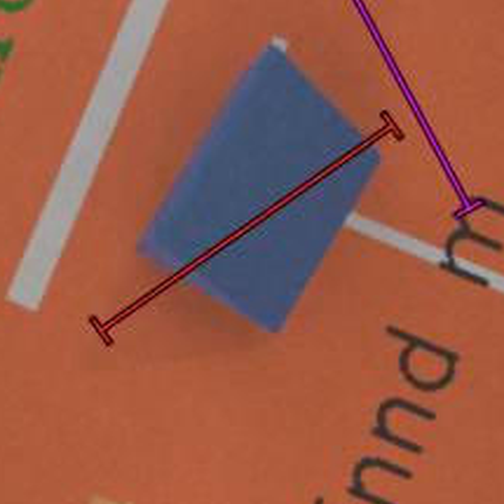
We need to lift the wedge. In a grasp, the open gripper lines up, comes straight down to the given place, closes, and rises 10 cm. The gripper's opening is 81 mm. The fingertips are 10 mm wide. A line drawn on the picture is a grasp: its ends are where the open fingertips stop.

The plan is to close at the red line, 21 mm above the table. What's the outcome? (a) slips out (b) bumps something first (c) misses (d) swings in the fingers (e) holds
a
